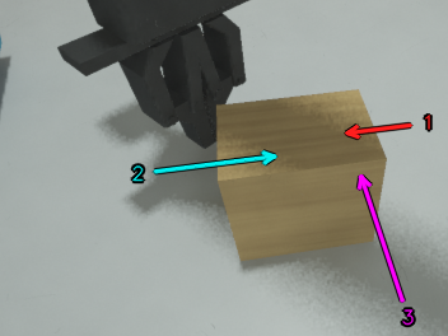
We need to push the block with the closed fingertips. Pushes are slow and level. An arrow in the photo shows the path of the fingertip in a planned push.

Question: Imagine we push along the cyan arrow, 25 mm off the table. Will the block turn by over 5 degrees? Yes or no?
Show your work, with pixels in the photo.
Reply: The push goes from (155, 171) to (274, 156).
In the photo, it goes mostly right.
The center of mass is at (298, 176).
The push's line passes above the center of mass.
Pushing right, above the center of mass, turns it clockwise.
Answer: Yes
